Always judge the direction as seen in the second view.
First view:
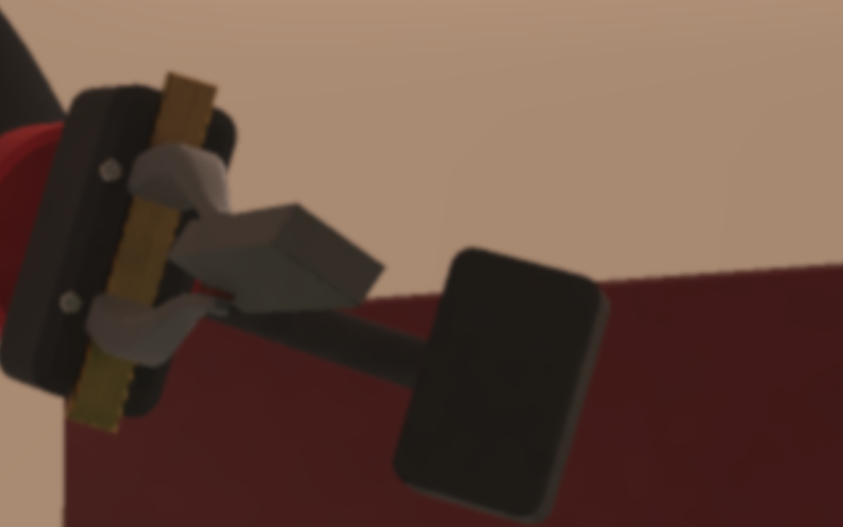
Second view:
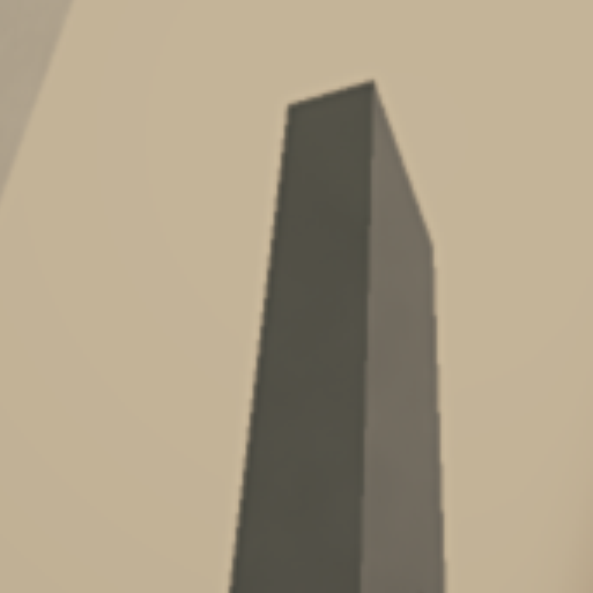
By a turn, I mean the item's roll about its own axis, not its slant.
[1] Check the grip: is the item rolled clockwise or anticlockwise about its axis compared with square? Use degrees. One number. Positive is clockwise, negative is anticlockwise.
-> -19

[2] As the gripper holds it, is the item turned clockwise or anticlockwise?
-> anticlockwise
